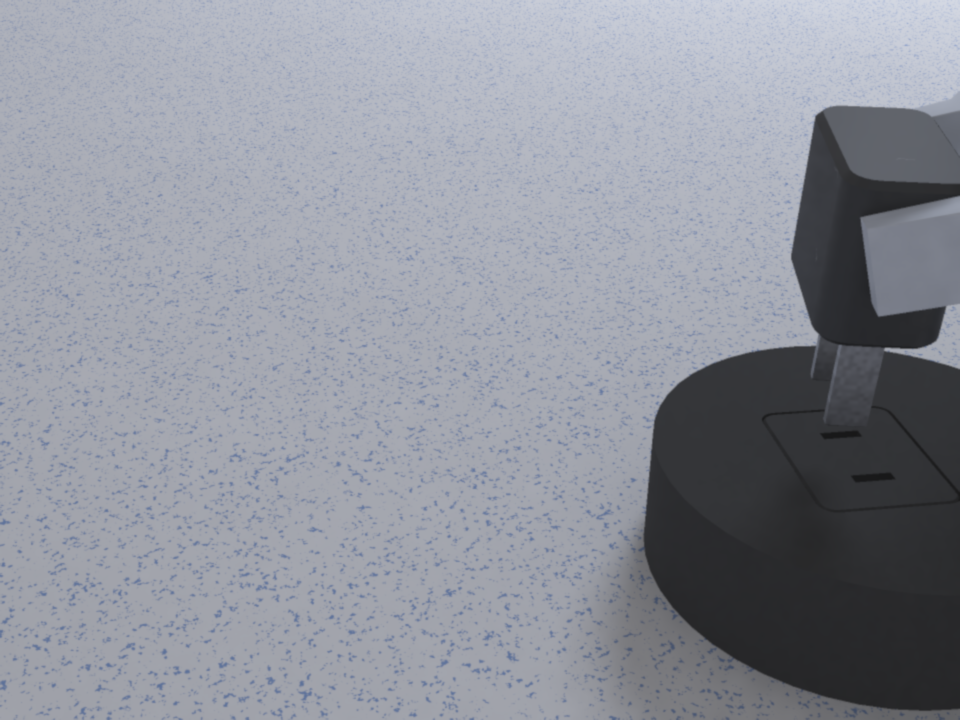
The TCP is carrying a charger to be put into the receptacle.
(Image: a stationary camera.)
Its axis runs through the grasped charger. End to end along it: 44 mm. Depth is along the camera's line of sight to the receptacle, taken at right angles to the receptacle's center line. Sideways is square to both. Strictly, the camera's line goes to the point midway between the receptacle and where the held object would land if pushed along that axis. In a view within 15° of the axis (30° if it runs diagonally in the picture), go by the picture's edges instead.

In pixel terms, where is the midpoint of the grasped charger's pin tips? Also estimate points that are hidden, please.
[837, 401]
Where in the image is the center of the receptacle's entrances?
[856, 455]
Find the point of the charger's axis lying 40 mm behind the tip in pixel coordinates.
[887, 167]
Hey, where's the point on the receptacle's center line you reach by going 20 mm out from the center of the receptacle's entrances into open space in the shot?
[877, 348]
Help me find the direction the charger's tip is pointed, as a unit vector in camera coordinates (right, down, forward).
[-0.01, 0.84, 0.54]
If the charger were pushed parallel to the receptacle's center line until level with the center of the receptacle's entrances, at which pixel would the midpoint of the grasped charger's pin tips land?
[827, 456]
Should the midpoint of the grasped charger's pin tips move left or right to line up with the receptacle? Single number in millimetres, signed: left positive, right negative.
-4.5
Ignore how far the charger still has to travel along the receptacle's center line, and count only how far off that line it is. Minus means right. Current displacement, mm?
4.5 mm
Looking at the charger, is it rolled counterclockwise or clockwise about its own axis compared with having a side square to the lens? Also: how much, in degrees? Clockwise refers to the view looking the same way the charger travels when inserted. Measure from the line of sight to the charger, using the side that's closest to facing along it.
Counterclockwise, 16 degrees
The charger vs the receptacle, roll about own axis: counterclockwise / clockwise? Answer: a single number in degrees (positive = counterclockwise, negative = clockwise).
-12
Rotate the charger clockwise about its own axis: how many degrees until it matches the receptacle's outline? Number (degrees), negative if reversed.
-12
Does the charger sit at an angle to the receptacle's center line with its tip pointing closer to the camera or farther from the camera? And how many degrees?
Farther, 3 degrees
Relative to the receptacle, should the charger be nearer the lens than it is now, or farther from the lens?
Farther
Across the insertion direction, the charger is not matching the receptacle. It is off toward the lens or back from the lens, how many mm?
Toward the lens, 2.1 mm.
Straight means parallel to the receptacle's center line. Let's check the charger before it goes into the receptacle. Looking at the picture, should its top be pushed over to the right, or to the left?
Left
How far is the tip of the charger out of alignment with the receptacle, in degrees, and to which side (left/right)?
2 degrees, left
